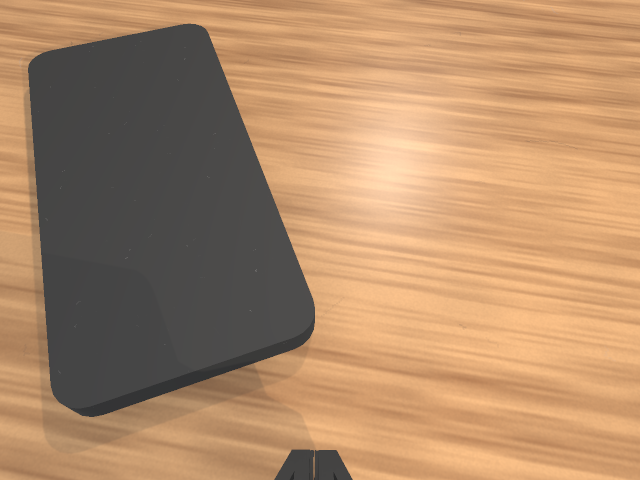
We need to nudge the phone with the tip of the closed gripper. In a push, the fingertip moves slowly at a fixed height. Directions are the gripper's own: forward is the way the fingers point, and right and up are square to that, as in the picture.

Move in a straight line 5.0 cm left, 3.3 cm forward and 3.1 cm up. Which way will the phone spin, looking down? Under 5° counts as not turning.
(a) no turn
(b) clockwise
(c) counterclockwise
b
